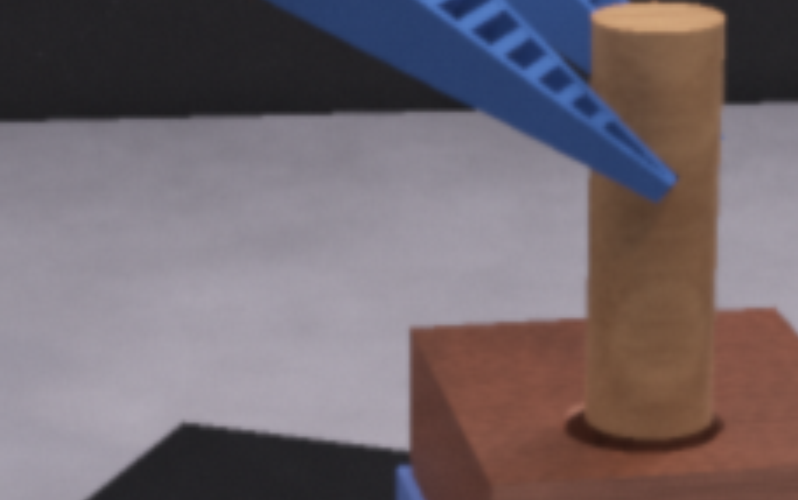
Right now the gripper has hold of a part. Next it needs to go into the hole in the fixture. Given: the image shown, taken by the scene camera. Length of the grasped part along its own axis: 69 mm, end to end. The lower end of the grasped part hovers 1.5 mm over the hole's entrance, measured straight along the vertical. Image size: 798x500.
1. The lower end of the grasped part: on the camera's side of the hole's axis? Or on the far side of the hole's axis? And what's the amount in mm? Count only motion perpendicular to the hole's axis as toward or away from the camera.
0 mm
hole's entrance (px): (641, 423)
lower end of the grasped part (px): (648, 416)
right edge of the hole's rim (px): (719, 425)
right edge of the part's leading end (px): (711, 418)
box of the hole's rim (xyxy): [564, 397, 718, 451]
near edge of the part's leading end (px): (647, 438)
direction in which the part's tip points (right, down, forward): [0.01, 0.94, 0.35]
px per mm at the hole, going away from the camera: 2.0
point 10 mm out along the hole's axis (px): (642, 368)
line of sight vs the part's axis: 70°
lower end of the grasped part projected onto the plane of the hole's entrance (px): (647, 424)
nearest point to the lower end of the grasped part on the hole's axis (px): (641, 415)
